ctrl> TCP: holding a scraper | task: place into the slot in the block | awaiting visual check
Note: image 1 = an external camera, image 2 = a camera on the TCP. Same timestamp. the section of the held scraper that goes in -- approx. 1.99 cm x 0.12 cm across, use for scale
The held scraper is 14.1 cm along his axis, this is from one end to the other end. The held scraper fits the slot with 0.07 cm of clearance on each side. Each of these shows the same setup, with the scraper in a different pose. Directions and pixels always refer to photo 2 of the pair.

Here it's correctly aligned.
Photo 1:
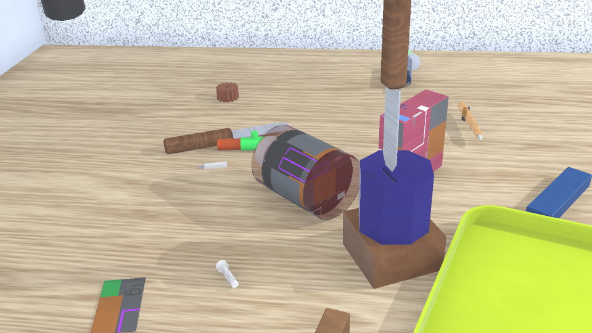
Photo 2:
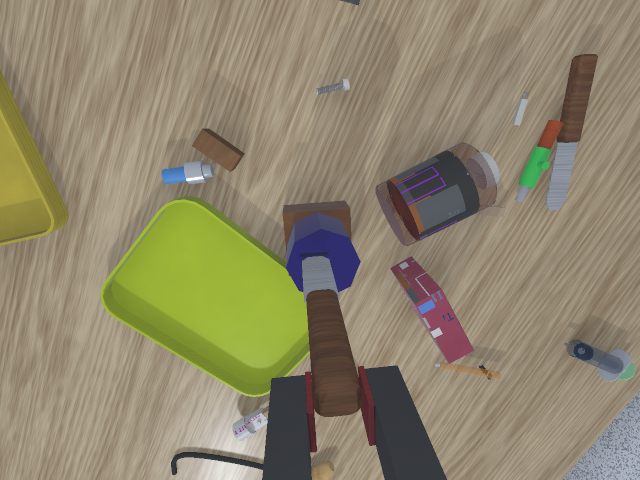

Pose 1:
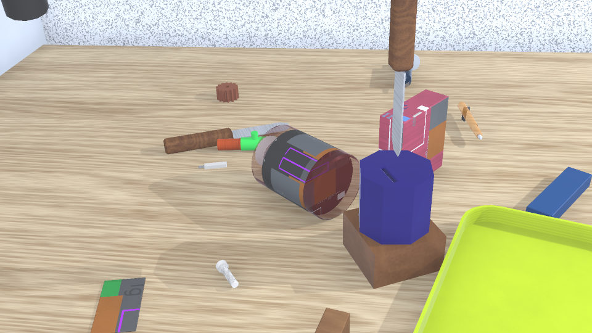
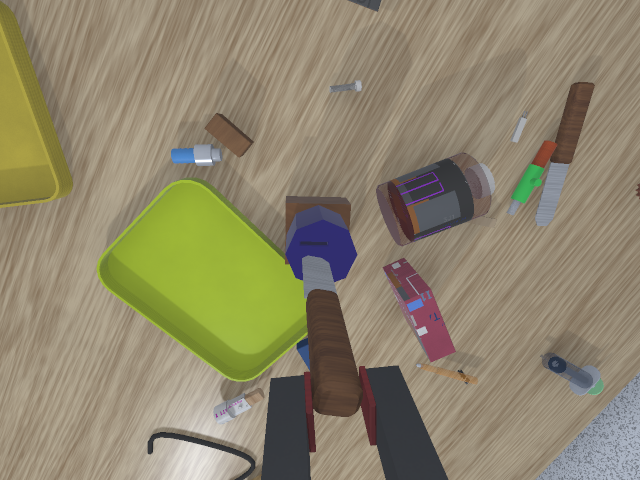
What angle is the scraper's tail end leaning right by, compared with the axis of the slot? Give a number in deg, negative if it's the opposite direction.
0

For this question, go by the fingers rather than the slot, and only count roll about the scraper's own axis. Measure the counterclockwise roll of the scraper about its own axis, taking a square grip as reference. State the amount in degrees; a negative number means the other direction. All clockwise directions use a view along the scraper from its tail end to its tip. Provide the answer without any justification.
-16
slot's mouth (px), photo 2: (314, 243)
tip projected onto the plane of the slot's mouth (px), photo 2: (313, 249)
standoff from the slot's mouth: 17.3 mm
